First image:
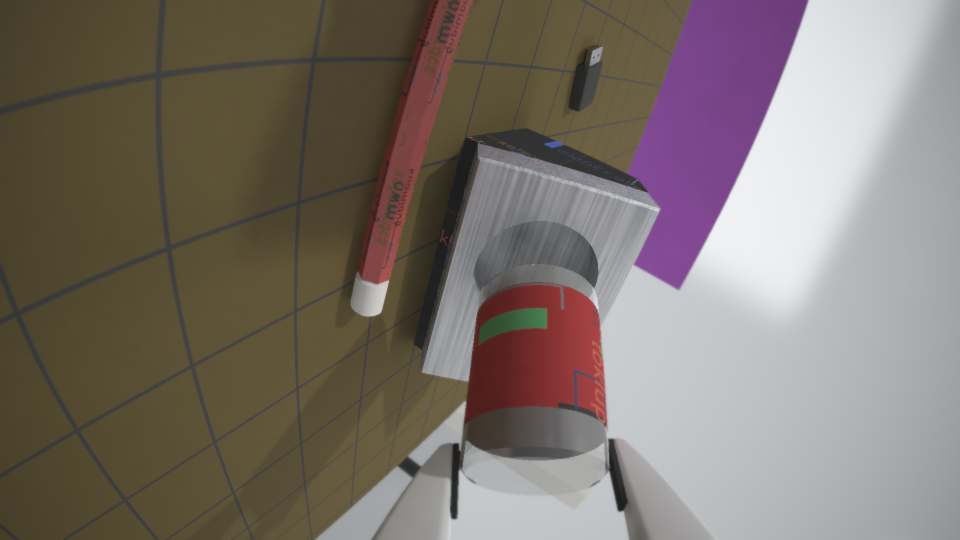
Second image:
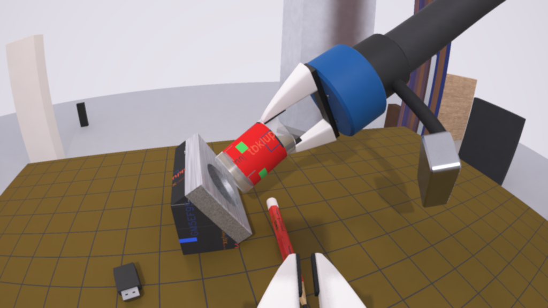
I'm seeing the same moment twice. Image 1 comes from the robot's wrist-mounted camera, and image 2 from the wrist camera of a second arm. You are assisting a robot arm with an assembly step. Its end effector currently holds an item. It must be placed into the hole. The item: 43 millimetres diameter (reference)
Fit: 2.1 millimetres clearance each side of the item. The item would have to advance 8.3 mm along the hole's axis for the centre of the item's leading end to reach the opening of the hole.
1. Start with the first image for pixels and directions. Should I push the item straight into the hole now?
No. Swing the item's tail end 8 degrees right and 13 degrees towards the camera, pivoting on its leading end. Move the item 5 mm towards the camera. Then push it straight in.
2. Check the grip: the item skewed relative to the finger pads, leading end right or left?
right
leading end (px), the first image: x=538, y=301
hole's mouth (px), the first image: x=536, y=277
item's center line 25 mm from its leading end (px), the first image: x=537, y=360
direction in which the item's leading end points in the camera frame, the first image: [0.09, -0.73, 0.68]
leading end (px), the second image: x=229, y=176
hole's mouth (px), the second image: x=223, y=185
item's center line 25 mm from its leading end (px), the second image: x=249, y=158
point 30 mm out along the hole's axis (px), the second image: x=250, y=166
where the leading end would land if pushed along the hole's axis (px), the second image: x=221, y=181
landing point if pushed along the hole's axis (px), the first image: x=535, y=288
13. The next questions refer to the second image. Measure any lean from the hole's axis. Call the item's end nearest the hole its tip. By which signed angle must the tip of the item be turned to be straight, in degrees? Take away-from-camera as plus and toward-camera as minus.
+14°
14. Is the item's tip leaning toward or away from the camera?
It's leaning toward the camera.
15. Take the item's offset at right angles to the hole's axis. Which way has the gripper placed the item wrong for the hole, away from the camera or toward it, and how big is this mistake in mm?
Away from the camera, 3 mm.
